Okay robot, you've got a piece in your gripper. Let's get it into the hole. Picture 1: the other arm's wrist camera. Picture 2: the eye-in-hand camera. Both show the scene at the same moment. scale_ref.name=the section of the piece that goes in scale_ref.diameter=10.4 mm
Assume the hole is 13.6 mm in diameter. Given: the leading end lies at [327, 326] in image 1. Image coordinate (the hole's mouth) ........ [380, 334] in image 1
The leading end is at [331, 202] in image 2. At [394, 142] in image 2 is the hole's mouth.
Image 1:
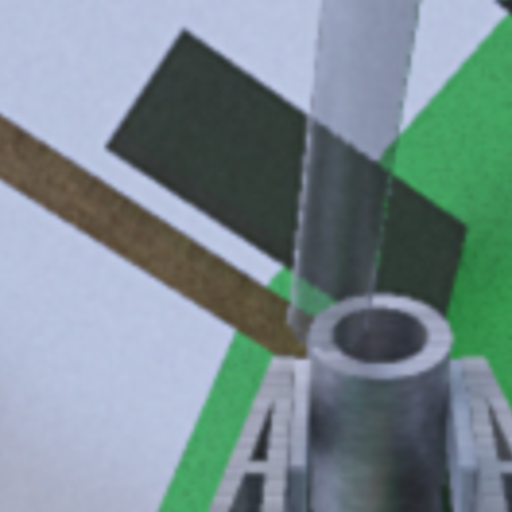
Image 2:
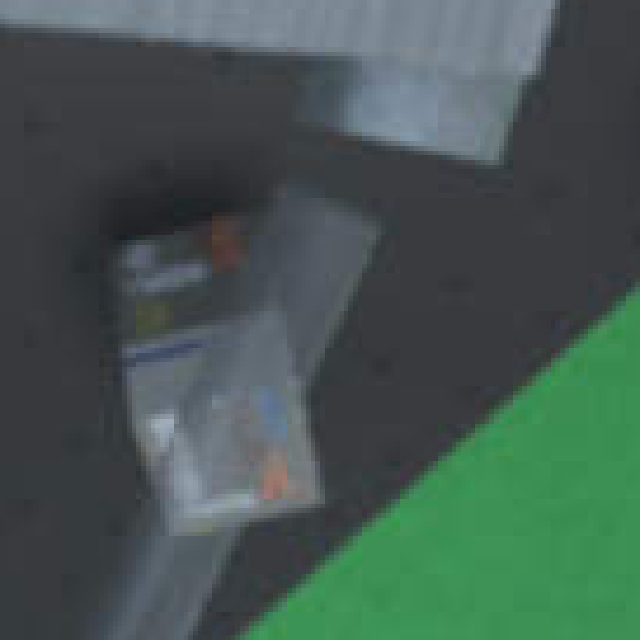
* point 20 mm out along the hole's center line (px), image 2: [333, 347]
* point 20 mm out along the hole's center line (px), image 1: [382, 208]
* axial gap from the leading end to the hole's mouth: 0.62 cm
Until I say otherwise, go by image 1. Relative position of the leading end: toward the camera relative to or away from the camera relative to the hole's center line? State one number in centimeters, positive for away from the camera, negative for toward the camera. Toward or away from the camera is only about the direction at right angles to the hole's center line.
-0.67
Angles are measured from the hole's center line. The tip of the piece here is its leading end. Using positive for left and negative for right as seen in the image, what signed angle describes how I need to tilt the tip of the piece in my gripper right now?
-6°
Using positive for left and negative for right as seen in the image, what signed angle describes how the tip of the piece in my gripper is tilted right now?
6°
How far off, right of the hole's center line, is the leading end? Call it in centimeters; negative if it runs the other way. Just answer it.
-0.71
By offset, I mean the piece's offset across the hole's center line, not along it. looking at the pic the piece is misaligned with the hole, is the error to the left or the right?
to the left
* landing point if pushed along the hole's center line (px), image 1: [328, 364]
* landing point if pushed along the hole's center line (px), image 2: [351, 132]
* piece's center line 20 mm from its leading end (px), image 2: [242, 398]
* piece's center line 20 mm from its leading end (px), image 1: [343, 203]
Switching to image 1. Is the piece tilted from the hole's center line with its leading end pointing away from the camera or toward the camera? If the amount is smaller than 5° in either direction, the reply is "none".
away
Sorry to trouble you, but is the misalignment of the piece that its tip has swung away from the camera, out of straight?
Yes
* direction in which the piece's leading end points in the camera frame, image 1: [-0.11, 0.74, 0.67]
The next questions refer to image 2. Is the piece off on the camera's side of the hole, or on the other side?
the camera's side
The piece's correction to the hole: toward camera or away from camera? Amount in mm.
Away from camera, 8.9 mm.
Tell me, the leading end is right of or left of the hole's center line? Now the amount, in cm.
0.41 cm left
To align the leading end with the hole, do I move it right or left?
right
